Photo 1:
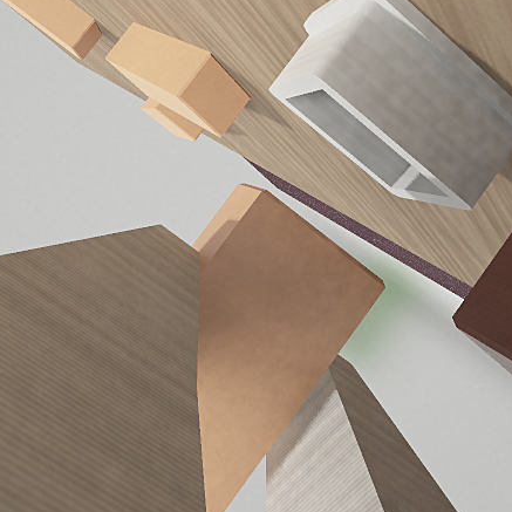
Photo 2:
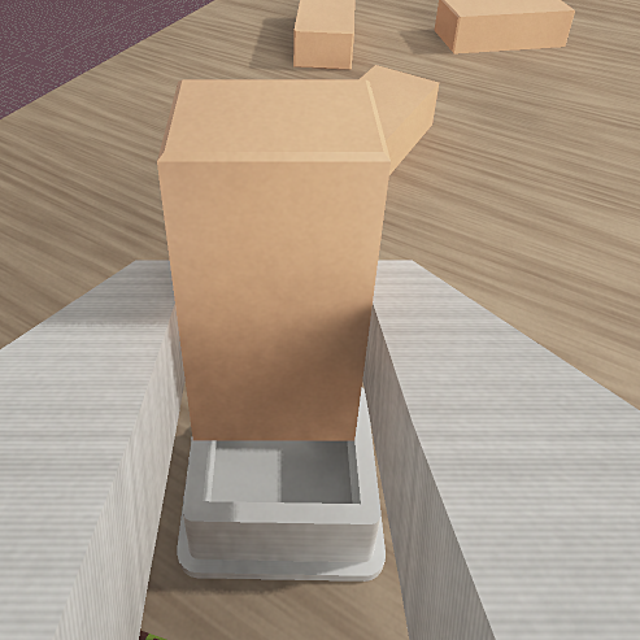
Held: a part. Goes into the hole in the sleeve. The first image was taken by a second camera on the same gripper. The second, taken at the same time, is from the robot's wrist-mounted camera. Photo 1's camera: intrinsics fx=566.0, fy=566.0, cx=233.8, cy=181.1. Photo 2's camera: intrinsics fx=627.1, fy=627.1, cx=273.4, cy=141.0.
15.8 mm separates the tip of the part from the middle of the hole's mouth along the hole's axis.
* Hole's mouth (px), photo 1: (361, 144)
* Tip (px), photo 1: (309, 228)
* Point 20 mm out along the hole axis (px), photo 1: (287, 245)
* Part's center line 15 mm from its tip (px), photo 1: (253, 305)
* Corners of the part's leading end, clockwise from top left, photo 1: (244, 183), (267, 189), (382, 280), (343, 260)
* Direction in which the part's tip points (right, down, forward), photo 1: [0.60, -0.80, 0.07]
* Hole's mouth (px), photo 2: (282, 447)
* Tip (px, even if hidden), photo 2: (273, 392)
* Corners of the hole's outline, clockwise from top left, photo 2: (213, 398), (351, 400), (360, 504), (202, 501)
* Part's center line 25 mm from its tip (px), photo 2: (273, 281)
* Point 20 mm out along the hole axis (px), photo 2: (282, 375)
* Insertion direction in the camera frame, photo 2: [0.00, 0.83, 0.56]
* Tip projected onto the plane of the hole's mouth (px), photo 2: (273, 447)
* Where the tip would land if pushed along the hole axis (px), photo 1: (367, 150)
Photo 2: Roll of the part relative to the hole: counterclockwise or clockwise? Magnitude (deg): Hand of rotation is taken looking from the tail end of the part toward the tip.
1 degree counterclockwise
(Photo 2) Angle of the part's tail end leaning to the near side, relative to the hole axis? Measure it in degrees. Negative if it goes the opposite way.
0
